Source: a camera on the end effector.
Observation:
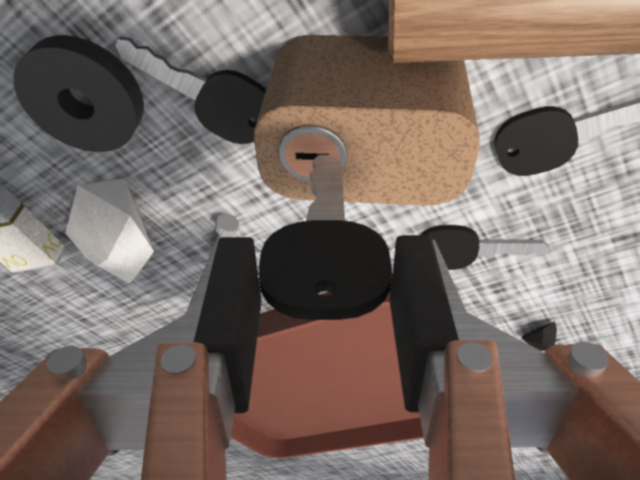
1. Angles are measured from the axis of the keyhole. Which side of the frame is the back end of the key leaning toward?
Right
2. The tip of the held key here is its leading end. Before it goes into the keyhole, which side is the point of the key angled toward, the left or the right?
It's angled toward the left.
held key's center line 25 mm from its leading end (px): (324, 217)
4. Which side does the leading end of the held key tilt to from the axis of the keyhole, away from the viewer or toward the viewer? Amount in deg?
9° away
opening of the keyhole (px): (312, 156)
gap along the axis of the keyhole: 4.2 mm
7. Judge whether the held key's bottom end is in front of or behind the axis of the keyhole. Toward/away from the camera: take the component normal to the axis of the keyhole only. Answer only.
in front
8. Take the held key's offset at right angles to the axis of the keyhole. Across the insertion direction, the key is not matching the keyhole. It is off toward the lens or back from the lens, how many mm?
Toward the lens, 3.3 mm.
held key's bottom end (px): (324, 158)
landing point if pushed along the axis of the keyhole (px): (325, 148)
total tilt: 10°
